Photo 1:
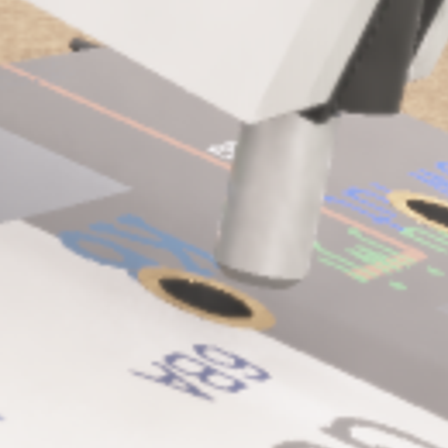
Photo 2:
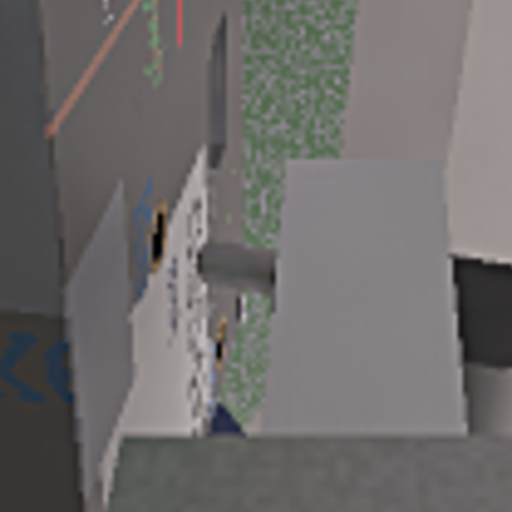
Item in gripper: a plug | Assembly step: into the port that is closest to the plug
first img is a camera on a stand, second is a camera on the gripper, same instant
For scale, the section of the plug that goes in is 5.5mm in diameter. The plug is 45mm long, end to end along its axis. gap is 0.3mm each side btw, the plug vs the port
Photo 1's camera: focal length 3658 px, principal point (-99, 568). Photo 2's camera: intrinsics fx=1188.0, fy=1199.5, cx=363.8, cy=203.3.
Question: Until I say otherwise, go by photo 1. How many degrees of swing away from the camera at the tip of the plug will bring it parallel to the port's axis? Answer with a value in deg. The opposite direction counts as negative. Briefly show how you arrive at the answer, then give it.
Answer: If it were straight, the plug would be seen about 75° from end-on
It's seen about 80° from end-on
Its tail end leans 80 - 75 = 5° further from the camera, so its tip points nearer to the camera
Final answer: 5

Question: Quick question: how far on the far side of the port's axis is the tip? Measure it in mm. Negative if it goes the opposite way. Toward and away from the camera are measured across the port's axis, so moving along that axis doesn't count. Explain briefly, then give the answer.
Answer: Photo 1: tip at (257, 280), port at (205, 298)
Photo 2: tip at (201, 259), port at (158, 237)
Let g be the gap along the axis, d the offset away from photo 1's camera, and s the offset to the right in photo 1
s ≈ 2.4 mm
In photo 1 it looks 2.0 mm out along the axis: 0.96 g + 0.27 d = 2.0
In photo 2 it looks 2.1 mm across the axis (down is positive): -0.59 d - 0.81 s = 2.1
Solving: g = 4.0 mm, d = -6.9 mm
Final answer: -6.9

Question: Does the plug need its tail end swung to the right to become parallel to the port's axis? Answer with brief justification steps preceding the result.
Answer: Tip at (257, 280)
10 mm back along its center line: (292, 108)
If it were straight, that would be at (317, 118)
The difference has a component of 27.5 px to the left
At about 17.77 px/mm, that's 27.5 / 17.77 = 1.5 mm
Its tail end leans asin(1.5 / 10) = 9° that way, so its tip points to the right
Final answer: yes

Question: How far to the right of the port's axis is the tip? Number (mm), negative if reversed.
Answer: 2.4
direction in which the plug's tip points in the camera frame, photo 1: [-0.17, 0.95, 0.26]
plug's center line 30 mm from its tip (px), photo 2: (443, 305)
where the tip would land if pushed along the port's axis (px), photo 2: (169, 256)
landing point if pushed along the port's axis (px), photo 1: (233, 343)

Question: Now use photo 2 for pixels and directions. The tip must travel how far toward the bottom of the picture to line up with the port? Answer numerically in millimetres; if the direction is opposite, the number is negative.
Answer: -2.1
